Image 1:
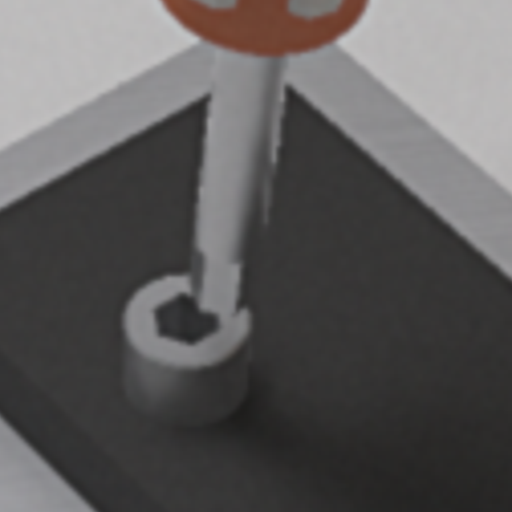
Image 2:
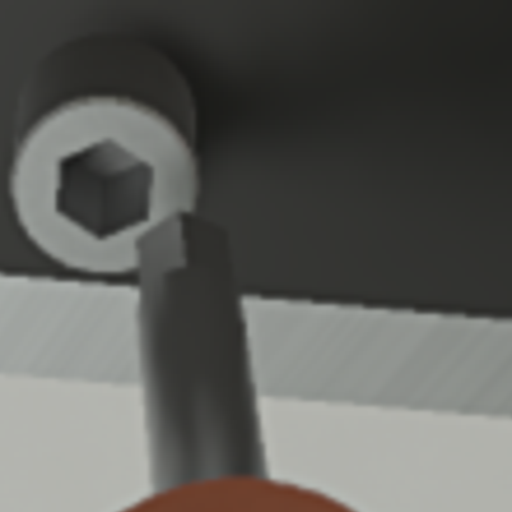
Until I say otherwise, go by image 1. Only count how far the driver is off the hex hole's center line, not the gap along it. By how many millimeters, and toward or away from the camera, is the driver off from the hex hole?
4.9 mm toward the camera.
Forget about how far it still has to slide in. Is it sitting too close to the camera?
Yes
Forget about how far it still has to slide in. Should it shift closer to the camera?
No
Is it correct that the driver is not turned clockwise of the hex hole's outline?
Yes
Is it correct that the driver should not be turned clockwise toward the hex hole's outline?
No
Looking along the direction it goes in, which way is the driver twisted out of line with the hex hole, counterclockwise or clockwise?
It's twisted 10° counterclockwise out of line.
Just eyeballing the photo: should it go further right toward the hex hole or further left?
It should go further left.
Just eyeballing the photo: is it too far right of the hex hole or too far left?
It's too far right.
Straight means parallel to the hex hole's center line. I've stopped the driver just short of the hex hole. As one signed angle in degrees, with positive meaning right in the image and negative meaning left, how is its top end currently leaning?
4°
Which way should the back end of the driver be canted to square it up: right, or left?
It should be canted left.
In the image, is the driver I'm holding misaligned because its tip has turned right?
No
